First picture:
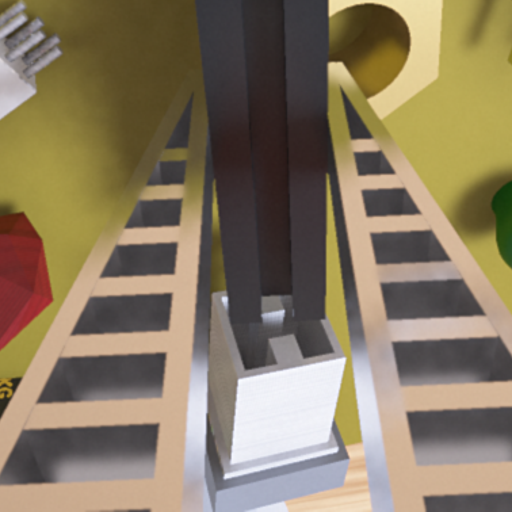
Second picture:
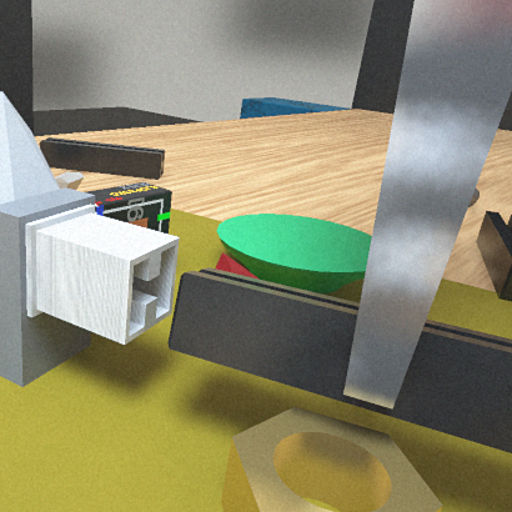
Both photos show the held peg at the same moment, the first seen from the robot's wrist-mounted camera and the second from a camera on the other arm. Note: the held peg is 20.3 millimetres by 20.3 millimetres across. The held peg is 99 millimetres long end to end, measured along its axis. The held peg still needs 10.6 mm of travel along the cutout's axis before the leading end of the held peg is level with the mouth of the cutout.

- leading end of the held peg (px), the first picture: (276, 287)
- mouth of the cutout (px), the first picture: (276, 324)
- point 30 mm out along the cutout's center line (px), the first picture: (289, 228)
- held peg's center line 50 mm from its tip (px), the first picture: (267, 108)
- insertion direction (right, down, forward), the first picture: [-0.08, 0.82, 0.56]
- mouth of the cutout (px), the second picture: (152, 289)
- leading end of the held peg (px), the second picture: (186, 305)
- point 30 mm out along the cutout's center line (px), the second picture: (252, 323)
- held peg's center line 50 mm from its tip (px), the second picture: (380, 357)
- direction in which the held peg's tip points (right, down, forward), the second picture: [-0.90, -0.24, 0.38]
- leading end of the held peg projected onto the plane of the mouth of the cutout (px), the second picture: (153, 294)
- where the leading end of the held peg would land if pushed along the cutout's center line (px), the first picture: (272, 319)
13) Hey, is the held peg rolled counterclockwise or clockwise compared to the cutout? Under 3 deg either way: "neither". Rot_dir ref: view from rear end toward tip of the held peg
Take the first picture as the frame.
clockwise
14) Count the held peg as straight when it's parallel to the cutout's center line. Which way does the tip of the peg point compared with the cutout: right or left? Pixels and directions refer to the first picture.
Right
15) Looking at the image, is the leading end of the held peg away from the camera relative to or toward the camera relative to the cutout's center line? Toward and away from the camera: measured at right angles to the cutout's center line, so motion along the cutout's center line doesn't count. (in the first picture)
away
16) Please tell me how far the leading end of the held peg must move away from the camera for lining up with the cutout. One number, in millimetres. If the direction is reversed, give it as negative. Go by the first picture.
-1.2
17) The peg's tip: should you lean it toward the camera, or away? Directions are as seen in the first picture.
toward
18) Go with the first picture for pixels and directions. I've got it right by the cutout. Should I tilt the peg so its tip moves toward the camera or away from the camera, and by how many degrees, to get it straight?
Tip toward the camera, 3°
